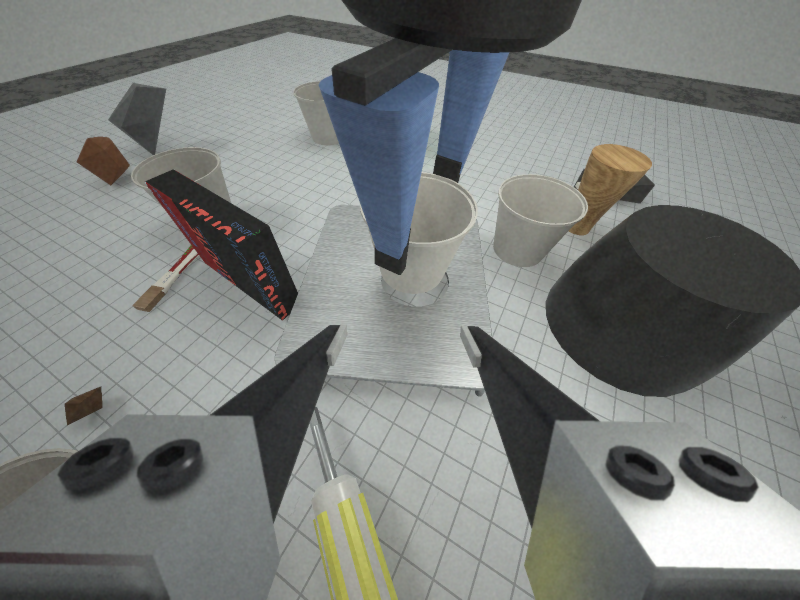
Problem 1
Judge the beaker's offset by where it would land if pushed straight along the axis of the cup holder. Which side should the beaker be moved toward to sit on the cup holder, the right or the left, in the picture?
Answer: right
